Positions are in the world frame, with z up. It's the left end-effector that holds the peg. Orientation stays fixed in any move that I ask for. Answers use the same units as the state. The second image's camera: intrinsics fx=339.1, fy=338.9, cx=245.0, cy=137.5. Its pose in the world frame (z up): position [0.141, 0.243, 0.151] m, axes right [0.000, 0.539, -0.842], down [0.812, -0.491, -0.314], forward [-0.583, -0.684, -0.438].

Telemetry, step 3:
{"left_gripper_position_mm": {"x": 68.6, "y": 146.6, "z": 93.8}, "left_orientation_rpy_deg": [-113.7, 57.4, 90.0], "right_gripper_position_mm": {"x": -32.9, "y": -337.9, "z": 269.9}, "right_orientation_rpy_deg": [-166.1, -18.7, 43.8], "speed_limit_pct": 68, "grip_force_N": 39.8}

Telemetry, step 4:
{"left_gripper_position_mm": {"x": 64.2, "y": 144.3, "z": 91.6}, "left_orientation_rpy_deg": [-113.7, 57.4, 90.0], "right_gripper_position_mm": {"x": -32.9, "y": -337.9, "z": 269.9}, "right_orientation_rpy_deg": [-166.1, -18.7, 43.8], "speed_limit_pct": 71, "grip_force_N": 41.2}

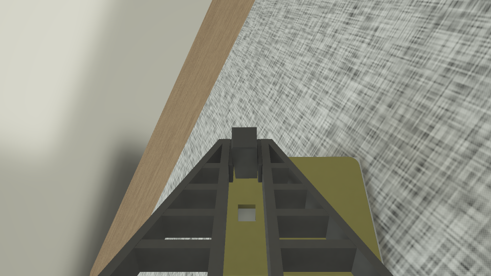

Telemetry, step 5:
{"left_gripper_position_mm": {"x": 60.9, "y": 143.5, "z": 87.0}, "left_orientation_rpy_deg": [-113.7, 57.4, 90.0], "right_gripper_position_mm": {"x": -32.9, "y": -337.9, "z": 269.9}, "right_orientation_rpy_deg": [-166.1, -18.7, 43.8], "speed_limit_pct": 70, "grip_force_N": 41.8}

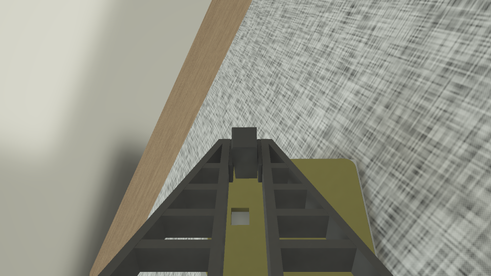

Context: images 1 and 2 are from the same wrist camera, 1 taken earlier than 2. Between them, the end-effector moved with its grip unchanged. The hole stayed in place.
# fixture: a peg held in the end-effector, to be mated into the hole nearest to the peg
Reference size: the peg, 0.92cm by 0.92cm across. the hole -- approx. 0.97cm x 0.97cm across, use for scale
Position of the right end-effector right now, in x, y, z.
{"x": -32.9, "y": -337.9, "z": 269.9}
